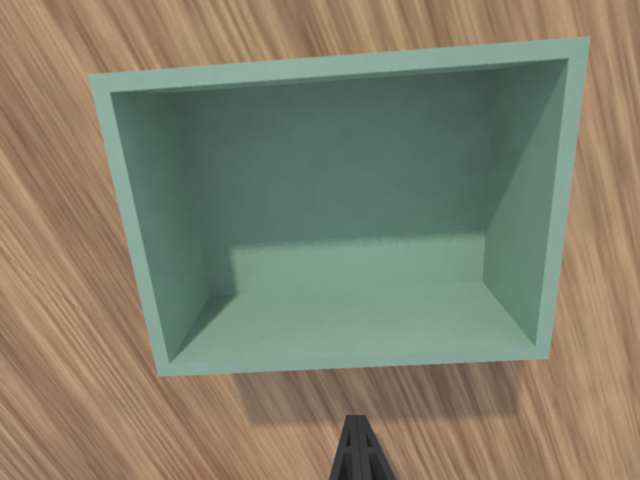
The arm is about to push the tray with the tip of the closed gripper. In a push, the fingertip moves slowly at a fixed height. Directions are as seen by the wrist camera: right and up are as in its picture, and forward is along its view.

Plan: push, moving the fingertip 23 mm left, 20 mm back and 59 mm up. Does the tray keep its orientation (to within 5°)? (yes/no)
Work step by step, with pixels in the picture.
The push goes from (355, 426) to (290, 269).
In the picture, it goes mostly up.
The center of mass is at (339, 203). Projected to the push's height, it's at (340, 207).
The push's line passes left of the center of mass.
Pushing up, left of the center of mass, turns it clockwise.
Answer: no

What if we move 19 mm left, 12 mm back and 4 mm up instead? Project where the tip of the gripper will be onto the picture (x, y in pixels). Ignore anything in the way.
(303, 430)
